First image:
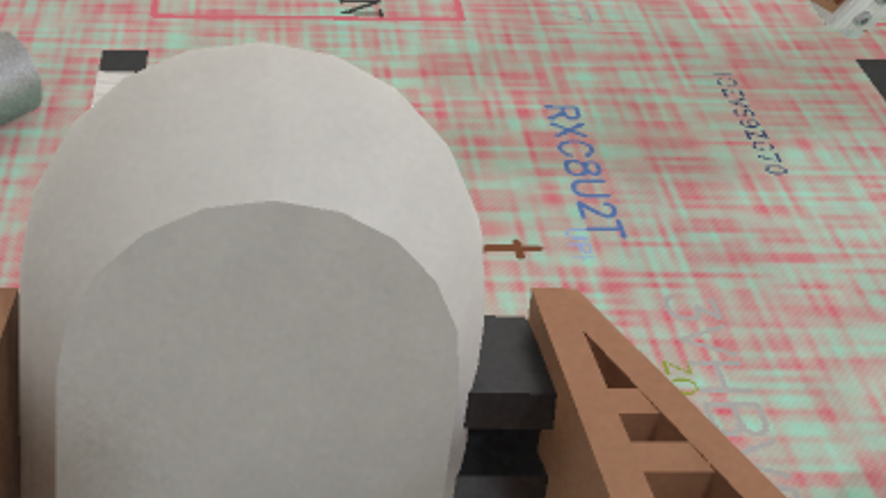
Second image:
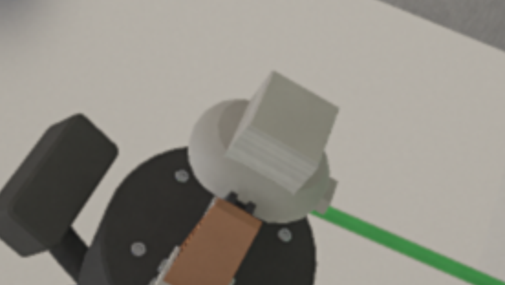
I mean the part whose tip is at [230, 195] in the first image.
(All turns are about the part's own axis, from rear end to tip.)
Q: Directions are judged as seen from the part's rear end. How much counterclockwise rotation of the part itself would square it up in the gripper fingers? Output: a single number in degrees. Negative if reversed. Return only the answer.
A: 4

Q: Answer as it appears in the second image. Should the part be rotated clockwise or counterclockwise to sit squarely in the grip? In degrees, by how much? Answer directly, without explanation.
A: 4° clockwise
